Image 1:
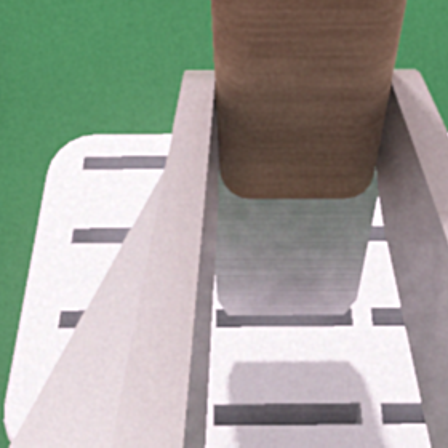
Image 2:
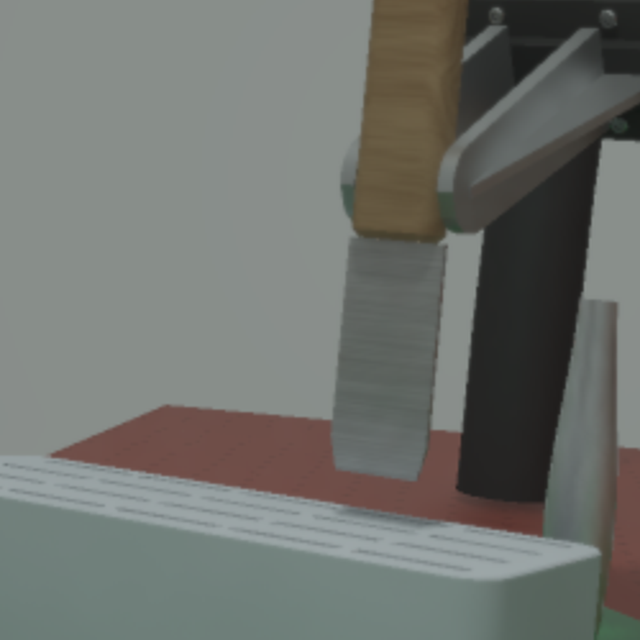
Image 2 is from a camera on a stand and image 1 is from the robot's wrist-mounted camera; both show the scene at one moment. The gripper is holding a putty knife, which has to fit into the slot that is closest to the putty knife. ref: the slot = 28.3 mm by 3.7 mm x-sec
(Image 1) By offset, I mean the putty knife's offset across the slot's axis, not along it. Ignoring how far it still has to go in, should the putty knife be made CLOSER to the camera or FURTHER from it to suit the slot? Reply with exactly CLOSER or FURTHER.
FURTHER
